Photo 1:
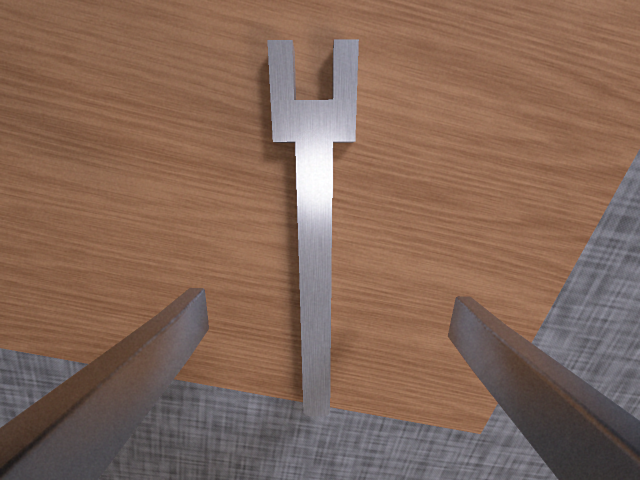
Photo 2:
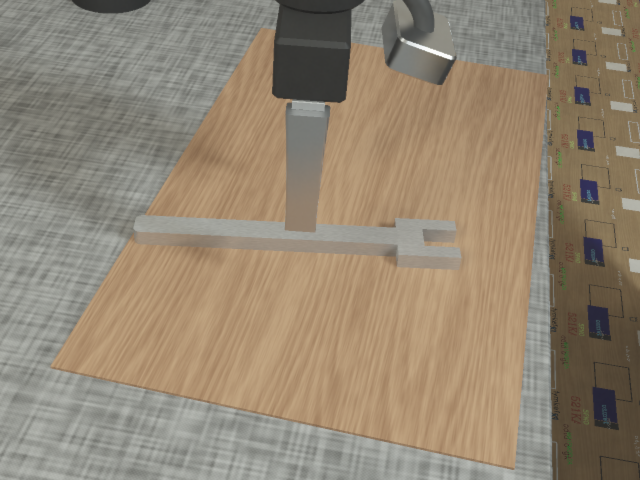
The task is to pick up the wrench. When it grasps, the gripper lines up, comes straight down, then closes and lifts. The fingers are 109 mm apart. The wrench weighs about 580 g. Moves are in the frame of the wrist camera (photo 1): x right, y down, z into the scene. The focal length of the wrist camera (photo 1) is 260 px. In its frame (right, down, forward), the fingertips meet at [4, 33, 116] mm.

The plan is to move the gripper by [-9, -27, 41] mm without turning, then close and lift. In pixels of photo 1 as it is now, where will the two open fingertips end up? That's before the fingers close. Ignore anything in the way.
[221, 247] and [401, 253]

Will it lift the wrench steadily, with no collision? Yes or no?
No

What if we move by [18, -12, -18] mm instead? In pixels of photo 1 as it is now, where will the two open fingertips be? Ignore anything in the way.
[234, 291] and [522, 300]

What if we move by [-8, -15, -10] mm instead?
[177, 278] and [445, 286]
